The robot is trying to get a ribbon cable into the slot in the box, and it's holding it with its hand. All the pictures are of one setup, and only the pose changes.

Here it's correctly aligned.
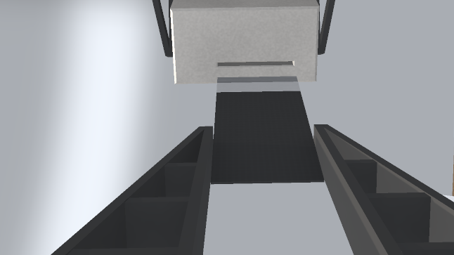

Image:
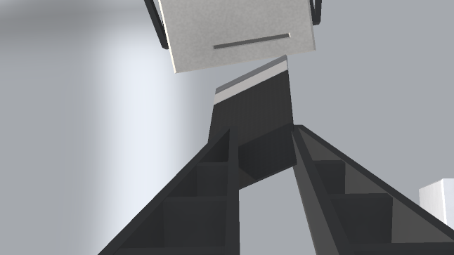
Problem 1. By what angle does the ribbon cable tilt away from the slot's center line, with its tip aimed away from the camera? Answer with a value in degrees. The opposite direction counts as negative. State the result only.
-4
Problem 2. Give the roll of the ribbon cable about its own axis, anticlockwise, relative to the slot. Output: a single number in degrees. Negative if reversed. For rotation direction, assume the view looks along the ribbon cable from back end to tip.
19
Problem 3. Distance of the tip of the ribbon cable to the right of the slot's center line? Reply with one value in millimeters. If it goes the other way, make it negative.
-0.8
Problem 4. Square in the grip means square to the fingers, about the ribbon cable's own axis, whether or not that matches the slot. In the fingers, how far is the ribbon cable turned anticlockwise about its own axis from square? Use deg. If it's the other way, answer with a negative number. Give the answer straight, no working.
28
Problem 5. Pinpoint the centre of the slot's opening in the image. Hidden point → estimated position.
(251, 41)

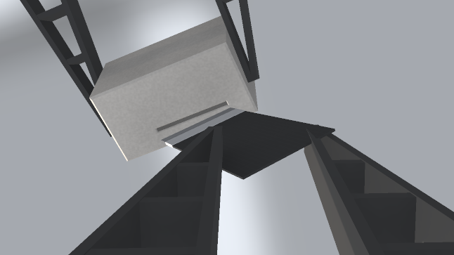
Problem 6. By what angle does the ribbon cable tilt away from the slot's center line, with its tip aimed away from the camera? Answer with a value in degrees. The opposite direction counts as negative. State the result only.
25
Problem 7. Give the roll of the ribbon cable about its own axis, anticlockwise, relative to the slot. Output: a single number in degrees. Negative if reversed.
-7
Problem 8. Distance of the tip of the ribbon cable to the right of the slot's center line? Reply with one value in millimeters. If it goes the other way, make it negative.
1.7
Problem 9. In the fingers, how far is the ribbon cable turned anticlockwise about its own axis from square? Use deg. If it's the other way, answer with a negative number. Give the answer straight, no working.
20
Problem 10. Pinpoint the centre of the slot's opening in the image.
(191, 117)

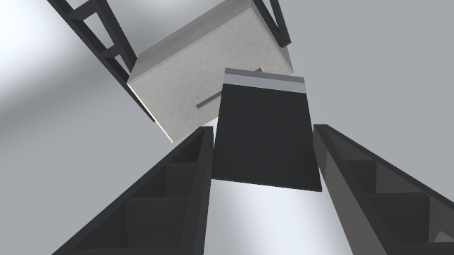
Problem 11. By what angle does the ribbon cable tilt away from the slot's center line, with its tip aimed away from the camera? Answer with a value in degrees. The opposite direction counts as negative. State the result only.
-2
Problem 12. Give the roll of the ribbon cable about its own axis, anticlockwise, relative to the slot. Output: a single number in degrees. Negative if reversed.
-39
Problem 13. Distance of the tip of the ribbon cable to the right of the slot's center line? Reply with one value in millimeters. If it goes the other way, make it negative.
10.6
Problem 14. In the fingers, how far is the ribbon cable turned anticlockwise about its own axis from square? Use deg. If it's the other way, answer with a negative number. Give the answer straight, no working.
-8
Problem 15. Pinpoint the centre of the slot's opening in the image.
(229, 88)
